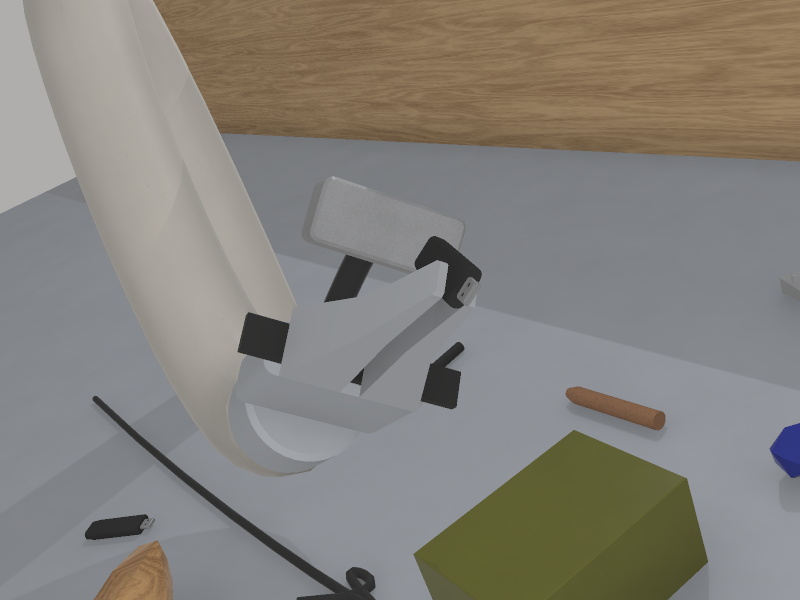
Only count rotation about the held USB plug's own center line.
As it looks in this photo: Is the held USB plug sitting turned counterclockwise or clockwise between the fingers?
clockwise

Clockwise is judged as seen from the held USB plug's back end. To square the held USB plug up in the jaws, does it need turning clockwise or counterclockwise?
clockwise

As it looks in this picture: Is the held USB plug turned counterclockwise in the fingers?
no

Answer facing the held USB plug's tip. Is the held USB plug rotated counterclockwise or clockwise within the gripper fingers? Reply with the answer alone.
clockwise
